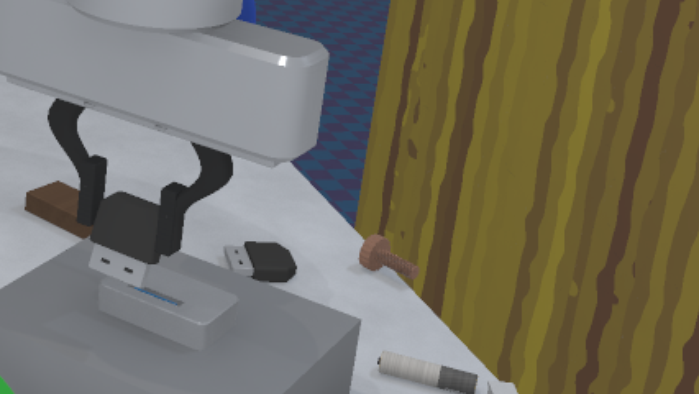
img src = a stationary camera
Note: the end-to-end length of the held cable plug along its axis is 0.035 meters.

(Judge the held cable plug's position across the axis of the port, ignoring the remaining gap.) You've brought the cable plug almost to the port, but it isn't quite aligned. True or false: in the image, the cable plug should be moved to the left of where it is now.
False
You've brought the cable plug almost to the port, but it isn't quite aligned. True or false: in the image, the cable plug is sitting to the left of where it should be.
True
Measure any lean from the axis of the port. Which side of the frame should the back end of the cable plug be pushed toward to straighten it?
Left
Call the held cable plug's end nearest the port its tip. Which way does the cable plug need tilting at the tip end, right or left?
Right
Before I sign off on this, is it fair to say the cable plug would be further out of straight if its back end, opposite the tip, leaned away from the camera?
Yes
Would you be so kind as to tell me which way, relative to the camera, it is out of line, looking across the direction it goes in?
Toward the camera
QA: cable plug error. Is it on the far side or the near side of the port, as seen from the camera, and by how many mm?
Near side, 13.6 mm
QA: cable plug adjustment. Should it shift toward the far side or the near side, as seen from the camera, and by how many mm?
Far side, 13.6 mm
